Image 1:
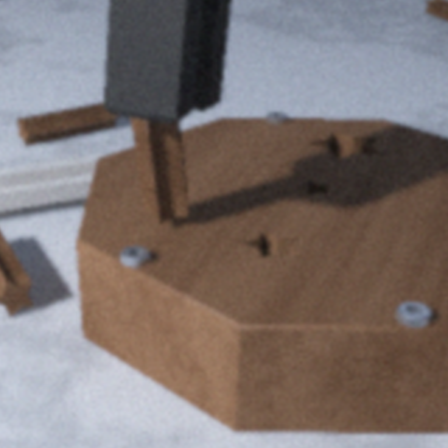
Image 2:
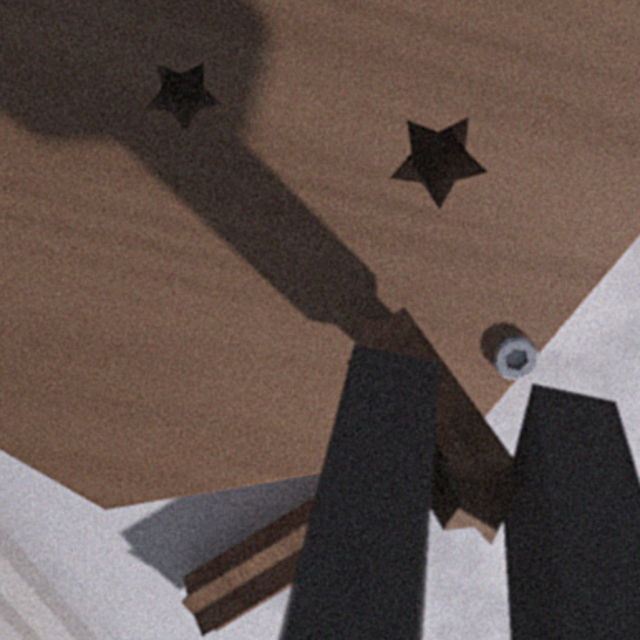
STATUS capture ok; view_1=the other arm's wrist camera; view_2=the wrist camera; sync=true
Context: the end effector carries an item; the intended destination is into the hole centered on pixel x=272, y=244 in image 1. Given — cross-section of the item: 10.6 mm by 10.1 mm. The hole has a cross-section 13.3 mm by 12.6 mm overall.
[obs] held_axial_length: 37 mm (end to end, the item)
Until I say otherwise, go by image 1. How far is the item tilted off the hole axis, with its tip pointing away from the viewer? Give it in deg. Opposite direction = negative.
11
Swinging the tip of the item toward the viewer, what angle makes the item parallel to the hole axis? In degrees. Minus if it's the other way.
11
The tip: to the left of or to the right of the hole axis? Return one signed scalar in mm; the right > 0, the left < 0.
-23
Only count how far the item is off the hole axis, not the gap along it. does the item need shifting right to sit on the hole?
yes
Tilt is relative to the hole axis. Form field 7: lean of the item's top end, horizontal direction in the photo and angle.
Left, 5°
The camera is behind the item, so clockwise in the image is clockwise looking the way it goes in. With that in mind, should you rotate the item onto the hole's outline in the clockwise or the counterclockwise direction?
Rotate it in the clockwise direction.
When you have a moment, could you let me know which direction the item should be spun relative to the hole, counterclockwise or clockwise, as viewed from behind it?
Clockwise
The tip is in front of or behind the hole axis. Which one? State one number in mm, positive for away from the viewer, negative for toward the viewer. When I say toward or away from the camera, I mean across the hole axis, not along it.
9
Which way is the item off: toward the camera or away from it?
Away from the camera, 9 mm.
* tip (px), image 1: [168, 209]
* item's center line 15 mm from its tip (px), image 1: [161, 152]
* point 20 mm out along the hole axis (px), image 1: [278, 157]
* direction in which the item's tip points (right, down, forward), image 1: [0.08, 0.72, 0.69]
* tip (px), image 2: [383, 341]
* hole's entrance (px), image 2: [438, 159]
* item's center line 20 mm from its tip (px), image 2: [434, 420]
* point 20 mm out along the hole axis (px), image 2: [465, 206]
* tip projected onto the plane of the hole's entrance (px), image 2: [380, 331]
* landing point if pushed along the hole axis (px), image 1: [168, 223]
